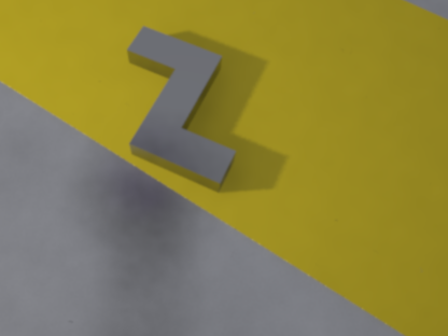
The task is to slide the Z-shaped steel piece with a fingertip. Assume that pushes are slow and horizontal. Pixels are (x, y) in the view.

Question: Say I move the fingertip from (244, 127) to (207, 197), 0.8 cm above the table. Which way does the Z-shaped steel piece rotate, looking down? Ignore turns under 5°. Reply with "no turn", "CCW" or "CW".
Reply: CW

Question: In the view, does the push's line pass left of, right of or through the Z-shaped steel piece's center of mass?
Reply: Right of it

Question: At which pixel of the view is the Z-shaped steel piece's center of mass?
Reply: (178, 103)

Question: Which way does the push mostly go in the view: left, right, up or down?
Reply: down
